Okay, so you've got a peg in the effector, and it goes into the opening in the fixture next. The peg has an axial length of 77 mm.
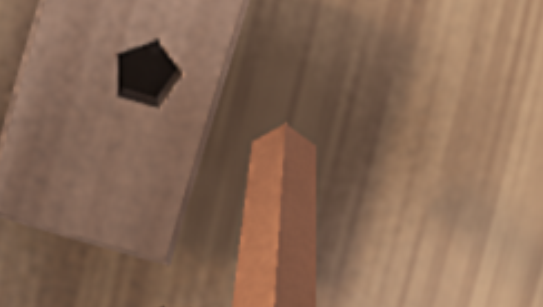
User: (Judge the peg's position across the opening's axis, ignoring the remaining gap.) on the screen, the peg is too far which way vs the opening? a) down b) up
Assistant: a

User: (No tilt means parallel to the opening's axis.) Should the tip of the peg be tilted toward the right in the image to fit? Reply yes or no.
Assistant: no

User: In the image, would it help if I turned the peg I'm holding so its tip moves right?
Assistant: No

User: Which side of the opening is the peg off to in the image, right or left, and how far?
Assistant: Right, 21.8 mm

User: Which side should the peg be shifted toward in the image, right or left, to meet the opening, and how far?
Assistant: Left, 21.8 mm

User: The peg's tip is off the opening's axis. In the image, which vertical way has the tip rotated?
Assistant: Up

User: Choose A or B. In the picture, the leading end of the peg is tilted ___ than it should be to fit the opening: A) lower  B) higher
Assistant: B

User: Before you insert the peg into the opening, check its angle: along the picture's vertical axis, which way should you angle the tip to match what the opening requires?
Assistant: Down

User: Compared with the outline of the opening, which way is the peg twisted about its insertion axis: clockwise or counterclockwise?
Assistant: It's twisted counterclockwise.

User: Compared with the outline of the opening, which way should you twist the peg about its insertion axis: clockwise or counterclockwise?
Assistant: Twist it clockwise.

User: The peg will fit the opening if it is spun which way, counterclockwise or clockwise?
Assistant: clockwise
